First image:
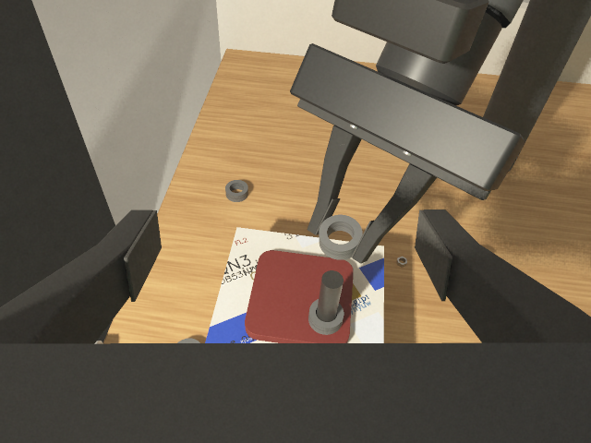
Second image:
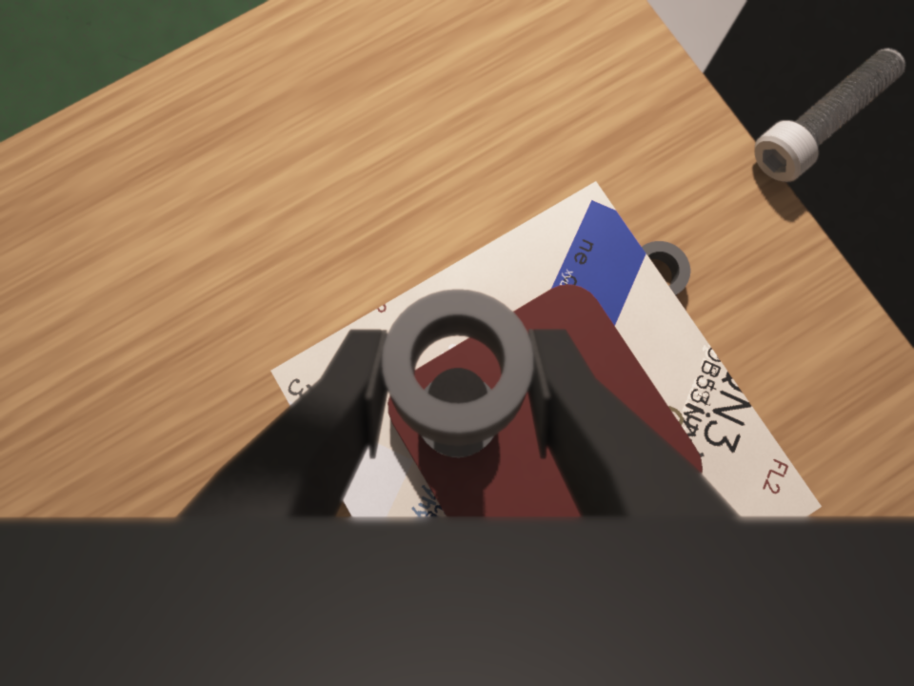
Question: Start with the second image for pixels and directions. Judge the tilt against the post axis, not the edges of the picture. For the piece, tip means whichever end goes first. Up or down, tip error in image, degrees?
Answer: Down 9°
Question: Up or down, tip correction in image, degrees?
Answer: Up 9°
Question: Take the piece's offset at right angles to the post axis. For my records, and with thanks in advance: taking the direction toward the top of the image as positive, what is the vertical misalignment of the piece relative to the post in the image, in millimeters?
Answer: -0.8 mm
